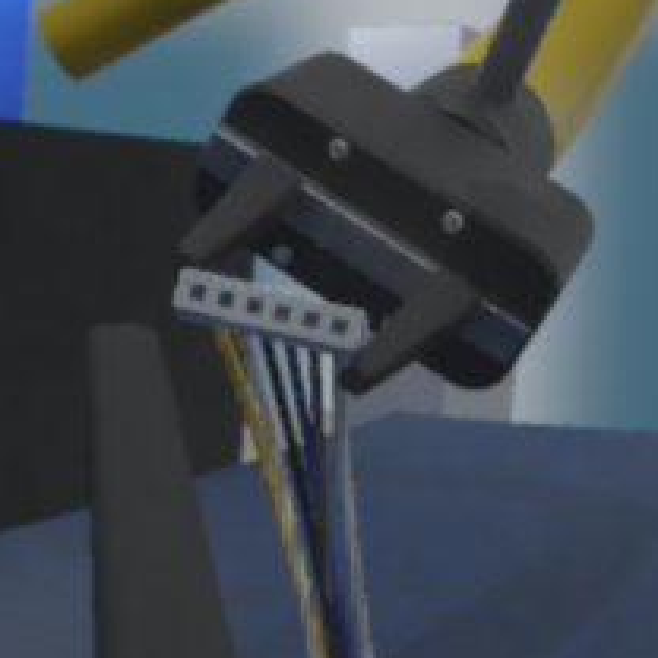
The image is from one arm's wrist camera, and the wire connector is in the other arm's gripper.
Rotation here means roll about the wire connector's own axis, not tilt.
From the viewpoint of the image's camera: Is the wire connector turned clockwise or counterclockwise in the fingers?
Counterclockwise
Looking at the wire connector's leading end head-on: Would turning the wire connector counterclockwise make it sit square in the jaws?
No
